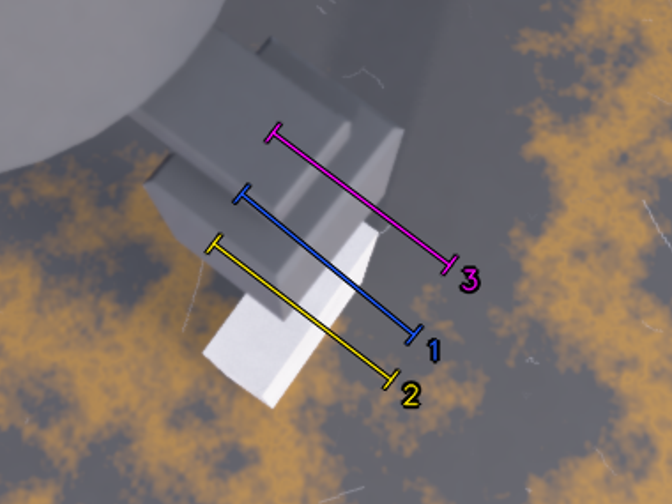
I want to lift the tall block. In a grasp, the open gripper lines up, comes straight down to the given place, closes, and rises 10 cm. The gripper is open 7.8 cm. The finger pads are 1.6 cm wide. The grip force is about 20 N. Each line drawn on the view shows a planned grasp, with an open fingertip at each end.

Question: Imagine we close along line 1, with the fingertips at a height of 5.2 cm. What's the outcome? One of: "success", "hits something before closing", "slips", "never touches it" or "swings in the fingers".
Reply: success
